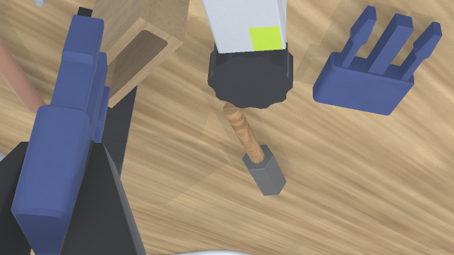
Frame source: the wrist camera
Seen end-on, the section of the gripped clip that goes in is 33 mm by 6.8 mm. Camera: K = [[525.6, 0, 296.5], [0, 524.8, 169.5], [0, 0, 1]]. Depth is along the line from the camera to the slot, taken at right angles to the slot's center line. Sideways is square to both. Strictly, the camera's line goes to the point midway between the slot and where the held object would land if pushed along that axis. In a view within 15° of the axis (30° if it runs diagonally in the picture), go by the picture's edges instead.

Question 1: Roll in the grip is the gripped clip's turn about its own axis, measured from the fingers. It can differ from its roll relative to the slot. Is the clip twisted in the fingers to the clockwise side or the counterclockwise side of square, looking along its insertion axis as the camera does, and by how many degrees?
the clockwise side, 13 degrees
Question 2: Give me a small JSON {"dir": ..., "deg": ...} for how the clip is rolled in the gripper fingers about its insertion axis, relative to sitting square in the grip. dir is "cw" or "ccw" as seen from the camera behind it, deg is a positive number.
{"dir": "cw", "deg": 13}
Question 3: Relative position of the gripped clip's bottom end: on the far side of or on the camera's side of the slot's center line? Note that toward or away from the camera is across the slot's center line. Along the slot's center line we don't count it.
camera's side
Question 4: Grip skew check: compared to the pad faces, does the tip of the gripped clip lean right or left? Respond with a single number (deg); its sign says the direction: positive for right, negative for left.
-1
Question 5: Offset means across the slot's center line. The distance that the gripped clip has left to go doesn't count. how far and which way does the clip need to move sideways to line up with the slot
7.8 mm right
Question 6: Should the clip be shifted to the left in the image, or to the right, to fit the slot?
It should be shifted to the right.
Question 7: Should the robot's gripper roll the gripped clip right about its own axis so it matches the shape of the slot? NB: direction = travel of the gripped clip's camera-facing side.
yes
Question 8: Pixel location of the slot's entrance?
(124, 68)
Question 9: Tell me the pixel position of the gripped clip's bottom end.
(93, 57)
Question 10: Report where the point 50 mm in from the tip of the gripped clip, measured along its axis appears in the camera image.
(52, 243)
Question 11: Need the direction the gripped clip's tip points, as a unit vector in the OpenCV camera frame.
[-0.01, -0.88, 0.47]
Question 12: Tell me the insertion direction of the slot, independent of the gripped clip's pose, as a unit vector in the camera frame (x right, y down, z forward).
[0.00, -0.87, 0.49]
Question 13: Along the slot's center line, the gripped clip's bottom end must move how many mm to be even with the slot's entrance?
1.7 mm
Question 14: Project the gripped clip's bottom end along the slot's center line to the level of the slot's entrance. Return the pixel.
(94, 52)
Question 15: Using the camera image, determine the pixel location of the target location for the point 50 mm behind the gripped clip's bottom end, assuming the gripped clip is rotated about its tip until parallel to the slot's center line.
(47, 241)
